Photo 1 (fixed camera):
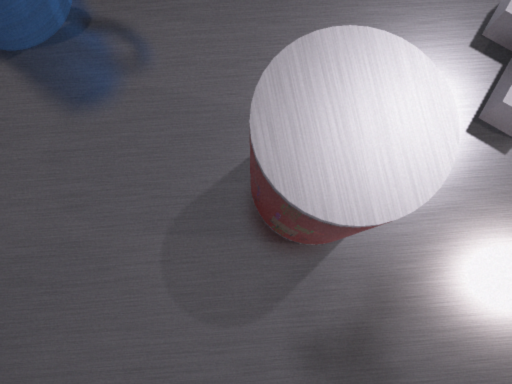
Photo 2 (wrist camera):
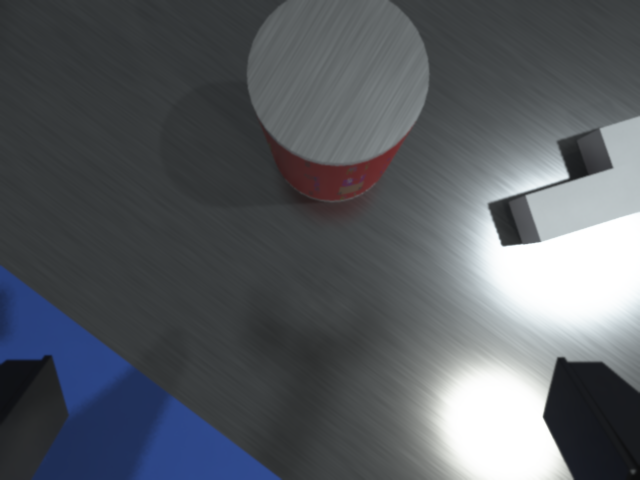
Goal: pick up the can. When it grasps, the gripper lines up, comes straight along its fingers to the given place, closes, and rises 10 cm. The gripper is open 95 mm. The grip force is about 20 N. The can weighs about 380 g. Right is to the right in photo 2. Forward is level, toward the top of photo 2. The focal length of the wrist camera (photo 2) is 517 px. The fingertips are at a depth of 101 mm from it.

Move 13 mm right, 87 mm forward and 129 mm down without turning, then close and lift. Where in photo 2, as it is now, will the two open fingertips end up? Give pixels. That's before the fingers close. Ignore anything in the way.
(238, 132) and (447, 132)

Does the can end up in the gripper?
Yes

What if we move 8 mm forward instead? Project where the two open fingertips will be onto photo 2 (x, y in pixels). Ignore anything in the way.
(63, 345) and (547, 347)

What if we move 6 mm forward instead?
(62, 352) and (547, 354)

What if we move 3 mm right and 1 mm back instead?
(77, 393) and (564, 394)

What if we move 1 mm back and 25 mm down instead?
(113, 367) and (502, 369)

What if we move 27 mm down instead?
(116, 362) and (500, 363)

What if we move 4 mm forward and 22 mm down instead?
(107, 348) and (508, 350)
